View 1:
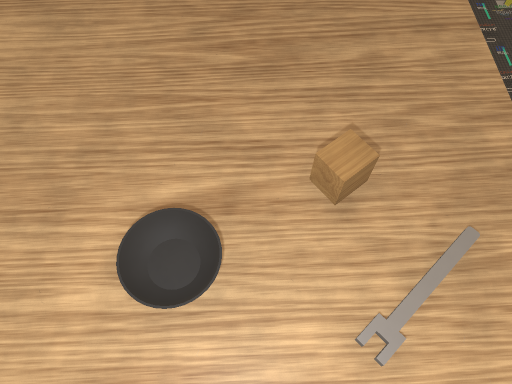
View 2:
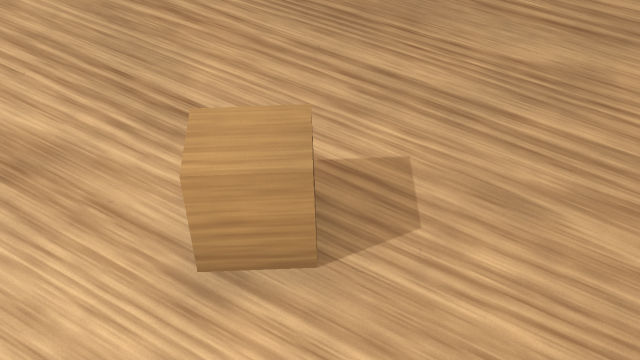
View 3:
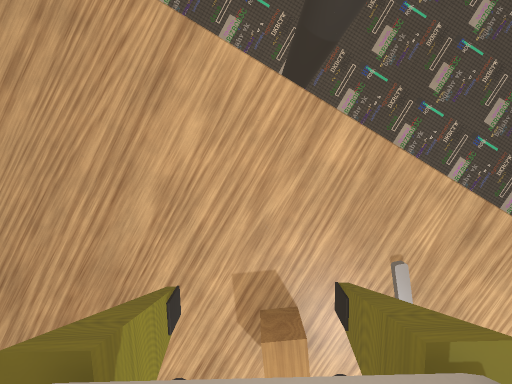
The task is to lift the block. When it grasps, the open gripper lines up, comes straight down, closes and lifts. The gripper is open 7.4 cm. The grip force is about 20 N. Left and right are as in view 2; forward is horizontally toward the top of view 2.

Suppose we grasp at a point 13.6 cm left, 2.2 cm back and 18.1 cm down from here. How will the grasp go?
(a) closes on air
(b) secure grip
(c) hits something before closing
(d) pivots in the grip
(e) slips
b
